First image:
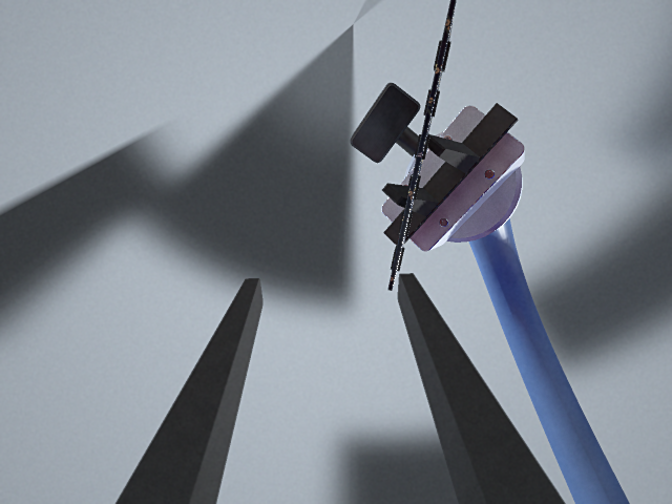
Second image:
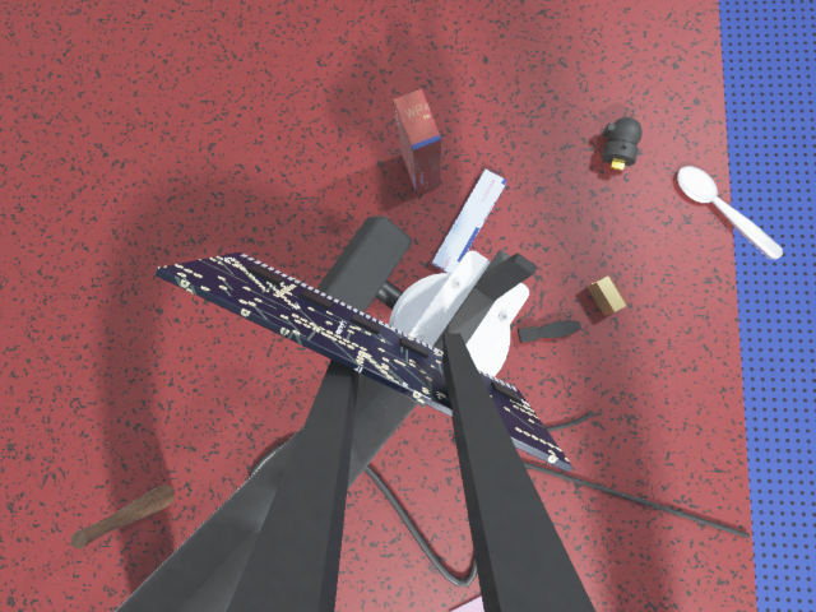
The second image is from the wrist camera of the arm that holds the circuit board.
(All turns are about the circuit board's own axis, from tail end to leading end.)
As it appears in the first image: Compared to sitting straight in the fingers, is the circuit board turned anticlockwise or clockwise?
Anticlockwise
